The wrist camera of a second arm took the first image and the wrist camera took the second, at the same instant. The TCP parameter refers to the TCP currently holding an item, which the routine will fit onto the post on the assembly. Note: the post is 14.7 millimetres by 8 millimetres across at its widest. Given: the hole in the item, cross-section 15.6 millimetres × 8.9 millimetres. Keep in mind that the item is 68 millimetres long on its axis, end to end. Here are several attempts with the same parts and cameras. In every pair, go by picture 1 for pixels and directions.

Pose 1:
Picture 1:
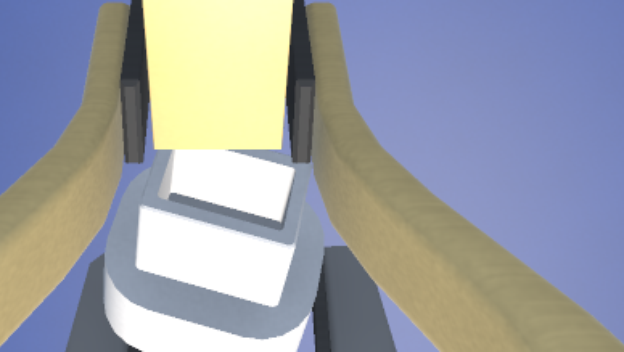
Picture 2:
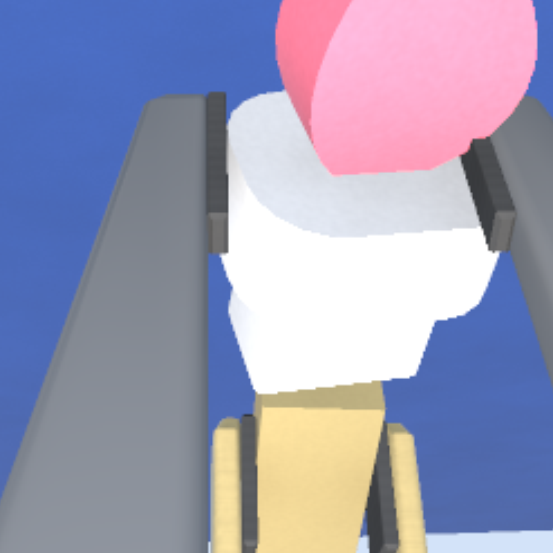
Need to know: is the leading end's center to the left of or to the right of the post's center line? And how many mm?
right, 1.3 mm
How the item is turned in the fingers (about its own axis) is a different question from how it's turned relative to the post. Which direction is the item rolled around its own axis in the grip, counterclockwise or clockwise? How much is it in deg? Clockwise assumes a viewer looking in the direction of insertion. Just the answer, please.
counterclockwise, 14°
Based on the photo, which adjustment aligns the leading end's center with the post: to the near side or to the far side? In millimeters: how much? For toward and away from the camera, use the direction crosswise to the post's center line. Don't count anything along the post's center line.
far side, 2.3 mm
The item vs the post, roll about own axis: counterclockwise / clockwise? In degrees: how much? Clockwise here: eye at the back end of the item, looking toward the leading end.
counterclockwise, 14°
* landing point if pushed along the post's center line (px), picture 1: [228, 137]
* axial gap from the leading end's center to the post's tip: 9.7 mm

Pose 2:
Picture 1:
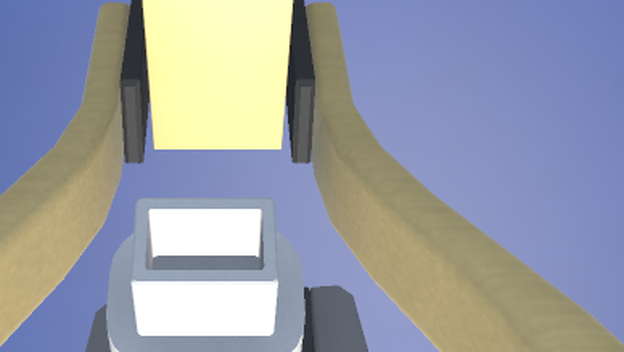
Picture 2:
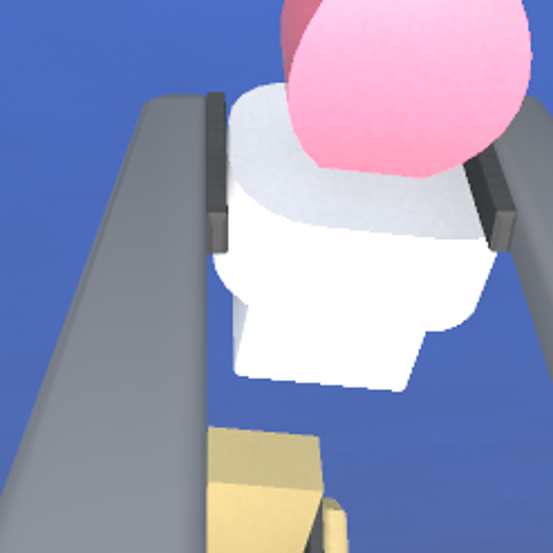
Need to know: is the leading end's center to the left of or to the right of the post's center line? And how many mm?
left, 1.7 mm
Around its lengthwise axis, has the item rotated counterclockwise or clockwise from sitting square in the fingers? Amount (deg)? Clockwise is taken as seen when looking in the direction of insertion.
0°
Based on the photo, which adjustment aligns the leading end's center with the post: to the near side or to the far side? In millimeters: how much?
far side, 1.4 mm
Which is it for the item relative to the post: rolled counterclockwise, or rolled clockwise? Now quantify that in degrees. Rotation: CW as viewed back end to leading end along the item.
0°
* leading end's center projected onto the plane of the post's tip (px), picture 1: [203, 130]
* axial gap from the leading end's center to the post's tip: 24.8 mm

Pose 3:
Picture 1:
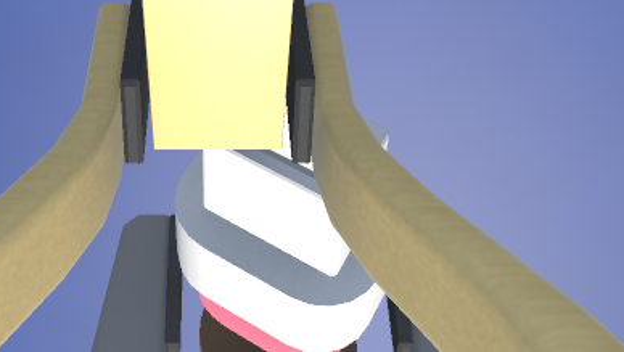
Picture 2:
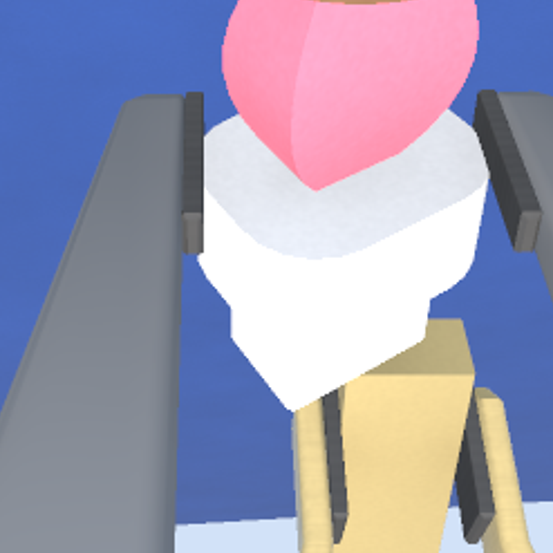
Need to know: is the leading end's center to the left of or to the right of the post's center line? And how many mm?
right, 9.3 mm
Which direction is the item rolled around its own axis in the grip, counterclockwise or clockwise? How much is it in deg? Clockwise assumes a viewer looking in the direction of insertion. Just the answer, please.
counterclockwise, 32°
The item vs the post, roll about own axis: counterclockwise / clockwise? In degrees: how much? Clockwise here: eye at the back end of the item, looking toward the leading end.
counterclockwise, 32°
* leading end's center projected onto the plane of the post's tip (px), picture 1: [296, 122]
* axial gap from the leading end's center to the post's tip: 2.1 mm

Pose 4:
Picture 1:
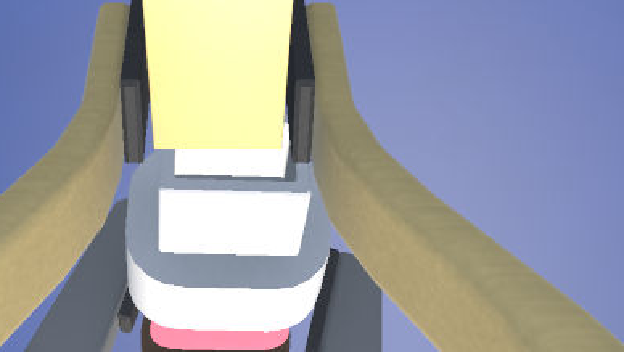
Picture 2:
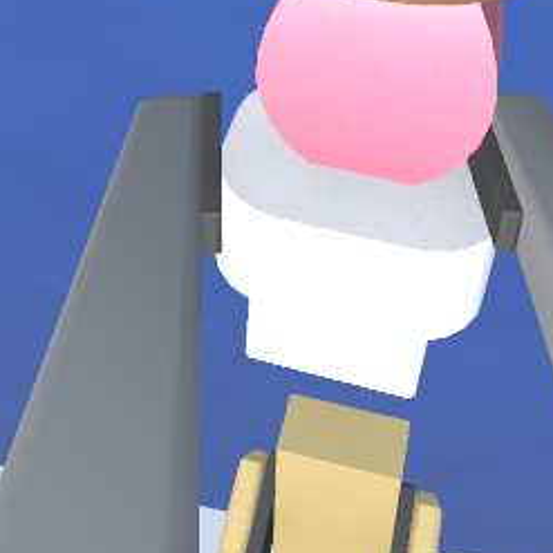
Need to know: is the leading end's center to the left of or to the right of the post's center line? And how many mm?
right, 2.2 mm
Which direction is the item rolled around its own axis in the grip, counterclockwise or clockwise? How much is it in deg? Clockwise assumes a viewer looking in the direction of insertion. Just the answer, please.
clockwise, 16°
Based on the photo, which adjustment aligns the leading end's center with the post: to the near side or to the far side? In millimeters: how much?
near side, 4.3 mm
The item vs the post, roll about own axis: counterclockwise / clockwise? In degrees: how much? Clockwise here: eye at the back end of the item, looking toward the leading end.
0°
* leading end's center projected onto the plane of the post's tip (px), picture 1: [236, 91]
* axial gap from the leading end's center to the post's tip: 12.4 mm

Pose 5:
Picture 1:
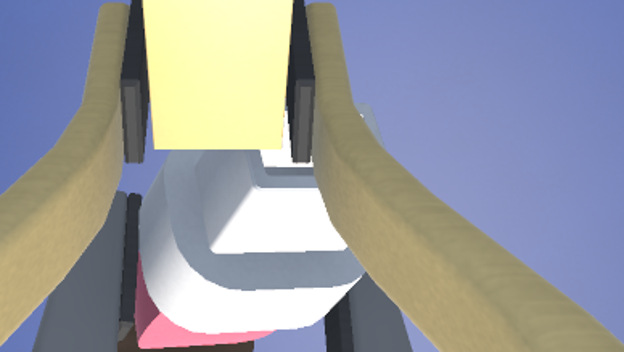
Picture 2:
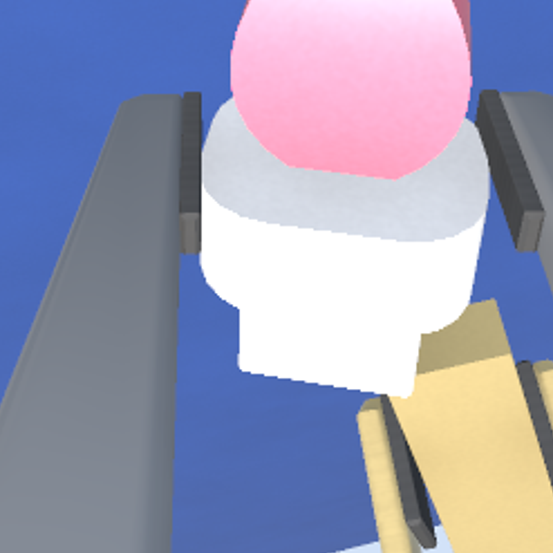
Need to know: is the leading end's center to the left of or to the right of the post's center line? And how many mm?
right, 12.0 mm
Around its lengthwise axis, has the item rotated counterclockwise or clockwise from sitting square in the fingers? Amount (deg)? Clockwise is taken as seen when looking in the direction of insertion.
clockwise, 11°
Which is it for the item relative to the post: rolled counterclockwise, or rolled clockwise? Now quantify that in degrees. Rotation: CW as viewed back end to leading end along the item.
clockwise, 11°
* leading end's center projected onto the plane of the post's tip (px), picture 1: [319, 122]
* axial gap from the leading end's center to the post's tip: 4.3 mm
